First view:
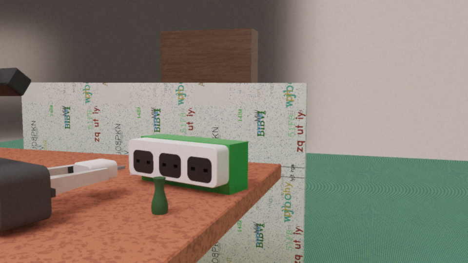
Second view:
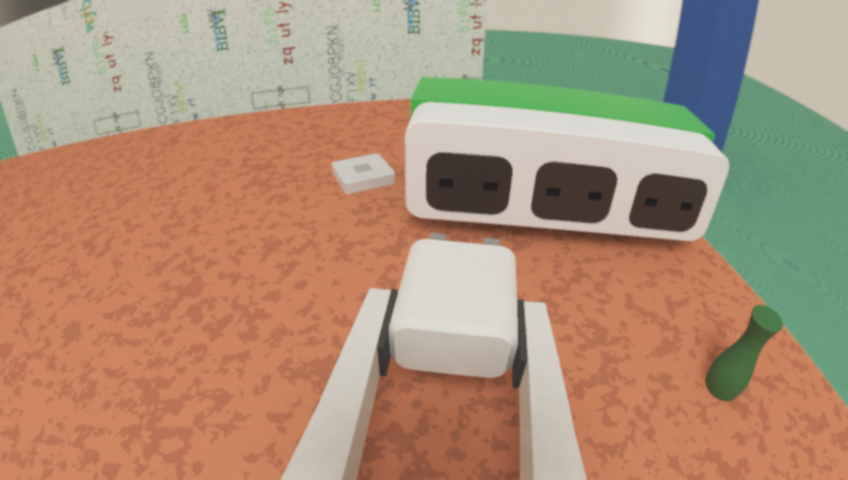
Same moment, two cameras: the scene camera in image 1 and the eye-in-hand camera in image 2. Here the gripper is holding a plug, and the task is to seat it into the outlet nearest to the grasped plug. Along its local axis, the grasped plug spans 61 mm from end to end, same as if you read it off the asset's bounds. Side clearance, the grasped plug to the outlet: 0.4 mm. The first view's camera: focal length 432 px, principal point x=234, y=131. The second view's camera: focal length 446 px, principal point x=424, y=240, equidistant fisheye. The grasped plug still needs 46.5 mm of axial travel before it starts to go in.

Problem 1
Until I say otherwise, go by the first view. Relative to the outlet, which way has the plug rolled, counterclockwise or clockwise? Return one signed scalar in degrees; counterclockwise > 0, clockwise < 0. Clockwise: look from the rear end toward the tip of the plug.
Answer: 0.0

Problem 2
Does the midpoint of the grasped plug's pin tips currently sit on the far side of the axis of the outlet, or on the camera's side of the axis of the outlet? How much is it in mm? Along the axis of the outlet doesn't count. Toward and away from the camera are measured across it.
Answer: 0 mm

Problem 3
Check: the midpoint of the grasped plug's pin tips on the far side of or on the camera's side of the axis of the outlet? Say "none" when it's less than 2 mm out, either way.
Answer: none

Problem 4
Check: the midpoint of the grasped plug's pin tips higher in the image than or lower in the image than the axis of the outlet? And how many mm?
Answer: 0 mm
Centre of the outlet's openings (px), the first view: x=143, y=161
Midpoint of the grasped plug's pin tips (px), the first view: x=118, y=166
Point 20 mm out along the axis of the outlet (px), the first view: x=133, y=163
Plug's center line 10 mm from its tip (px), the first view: x=113, y=167
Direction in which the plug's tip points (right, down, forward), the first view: [0.59, -0.08, 0.81]
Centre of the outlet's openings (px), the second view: x=468, y=184
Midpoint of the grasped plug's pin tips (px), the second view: x=464, y=239
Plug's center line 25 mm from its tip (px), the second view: x=460, y=279
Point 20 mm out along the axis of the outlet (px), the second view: x=466, y=205
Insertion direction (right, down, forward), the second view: [0.12, -0.58, 0.80]
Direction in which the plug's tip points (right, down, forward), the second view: [0.14, -0.58, 0.80]
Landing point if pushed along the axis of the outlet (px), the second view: x=468, y=184
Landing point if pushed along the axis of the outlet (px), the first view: x=143, y=161

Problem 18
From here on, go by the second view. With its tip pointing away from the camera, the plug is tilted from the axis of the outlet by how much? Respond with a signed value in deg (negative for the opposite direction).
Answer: -0.1

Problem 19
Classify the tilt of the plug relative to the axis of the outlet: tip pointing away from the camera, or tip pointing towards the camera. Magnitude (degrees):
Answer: 0.1° towards
